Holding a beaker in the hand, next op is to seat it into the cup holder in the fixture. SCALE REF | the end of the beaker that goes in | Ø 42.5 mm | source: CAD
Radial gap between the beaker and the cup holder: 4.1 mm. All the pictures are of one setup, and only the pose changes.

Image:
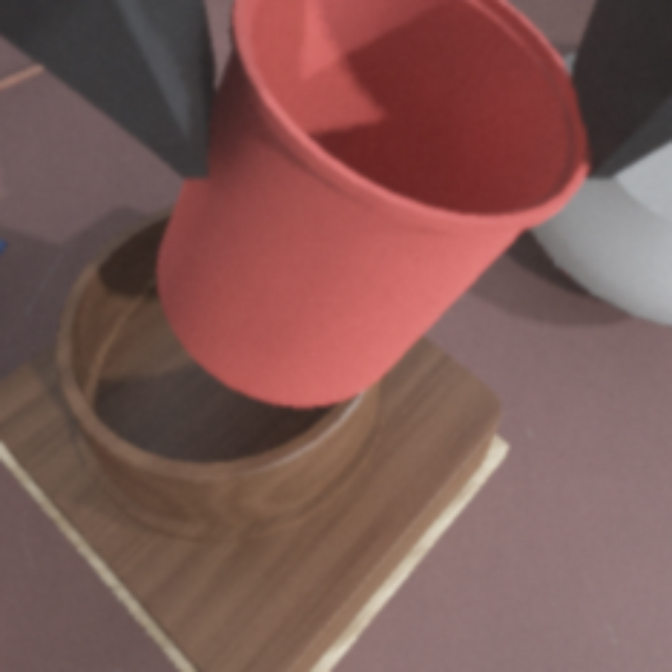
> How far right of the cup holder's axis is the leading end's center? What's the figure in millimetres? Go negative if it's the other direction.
+11.4
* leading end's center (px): (289, 283)

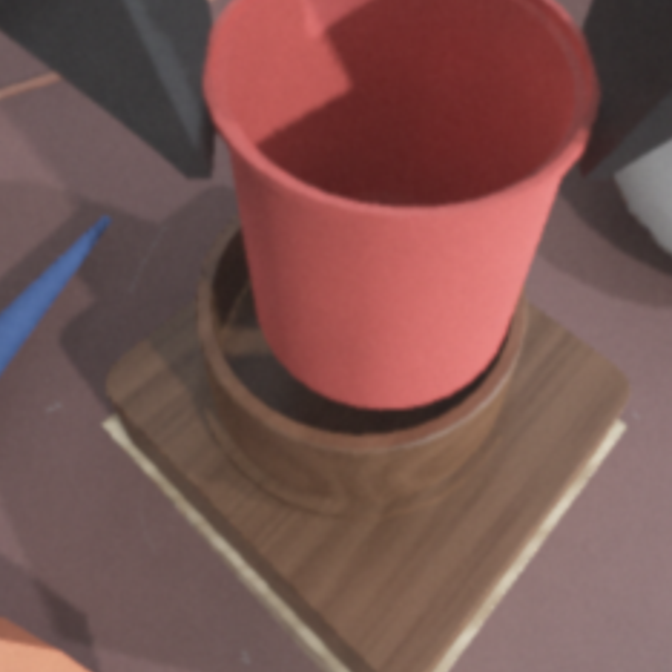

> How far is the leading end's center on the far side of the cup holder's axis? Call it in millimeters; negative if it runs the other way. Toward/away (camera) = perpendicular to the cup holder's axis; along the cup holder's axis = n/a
+0.1

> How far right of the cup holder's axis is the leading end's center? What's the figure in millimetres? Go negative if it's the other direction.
+3.4
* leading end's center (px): (383, 289)

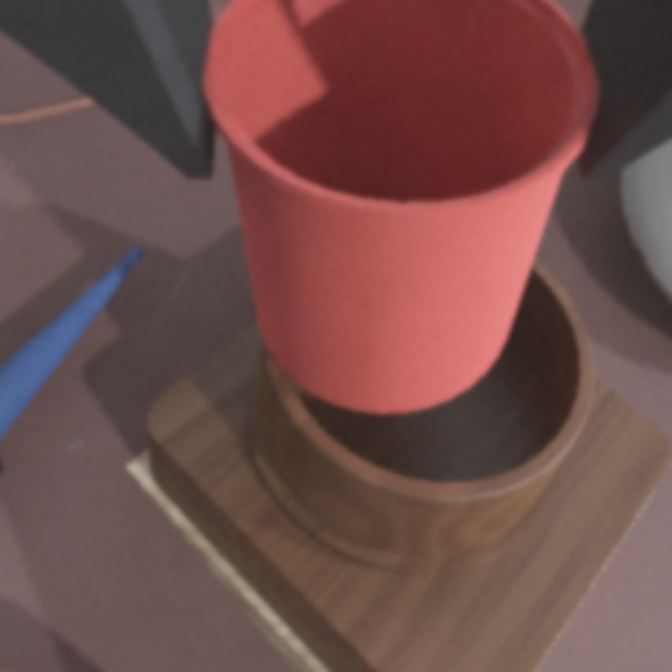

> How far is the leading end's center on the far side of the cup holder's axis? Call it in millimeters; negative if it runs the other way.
+2.9

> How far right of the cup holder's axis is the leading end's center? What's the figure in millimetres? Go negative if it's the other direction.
-9.7
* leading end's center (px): (384, 293)

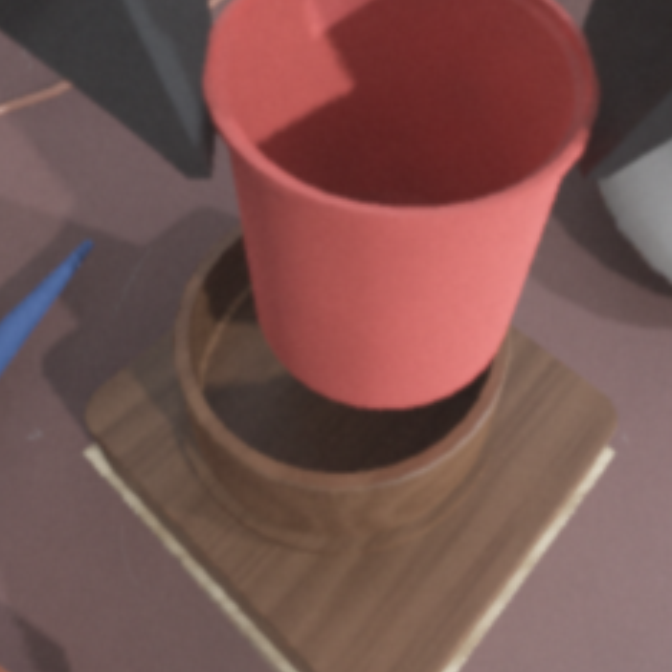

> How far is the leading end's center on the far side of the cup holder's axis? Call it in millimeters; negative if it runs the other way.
+5.2

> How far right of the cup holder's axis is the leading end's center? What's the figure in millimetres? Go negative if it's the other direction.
+6.3
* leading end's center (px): (383, 289)

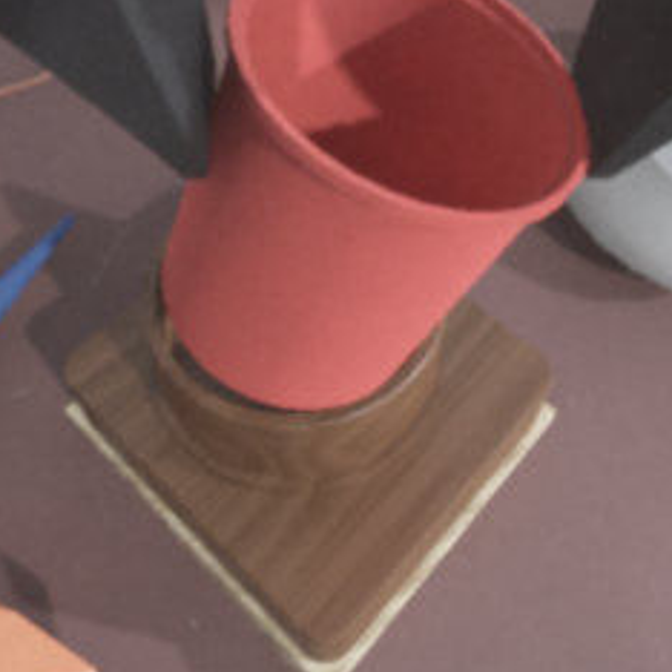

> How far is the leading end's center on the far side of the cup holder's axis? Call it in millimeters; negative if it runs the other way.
-9.3

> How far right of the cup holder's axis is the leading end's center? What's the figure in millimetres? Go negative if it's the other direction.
-0.6
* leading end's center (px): (294, 286)

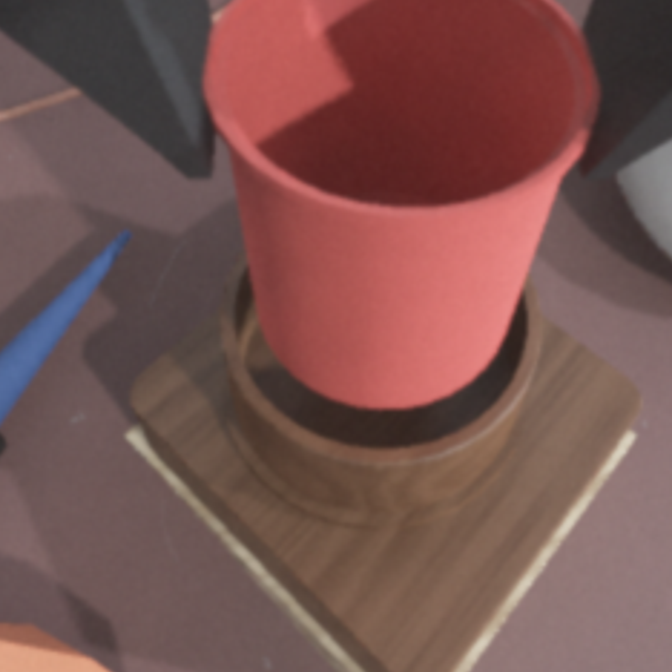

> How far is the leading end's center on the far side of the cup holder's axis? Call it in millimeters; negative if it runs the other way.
0.0

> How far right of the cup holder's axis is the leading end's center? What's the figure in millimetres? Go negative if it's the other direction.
0.0
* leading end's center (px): (383, 289)

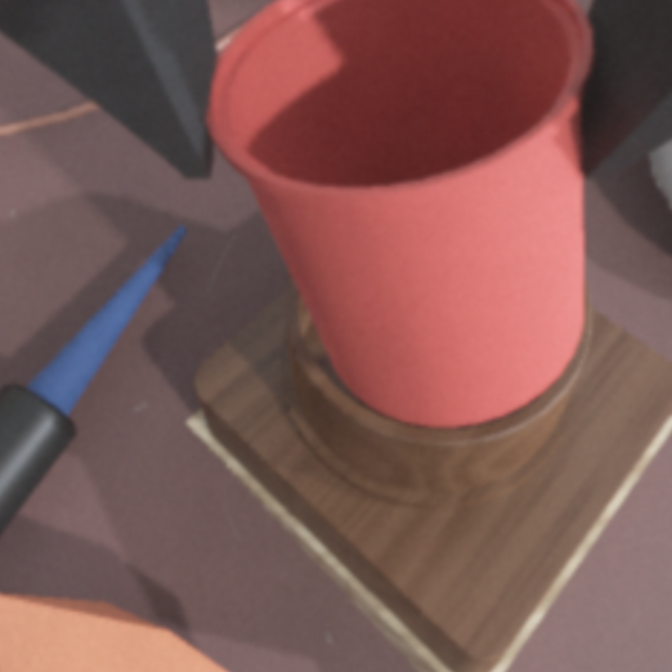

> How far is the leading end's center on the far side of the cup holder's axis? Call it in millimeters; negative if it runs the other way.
-8.7

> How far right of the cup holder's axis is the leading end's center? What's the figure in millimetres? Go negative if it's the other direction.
+2.5
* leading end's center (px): (451, 308)
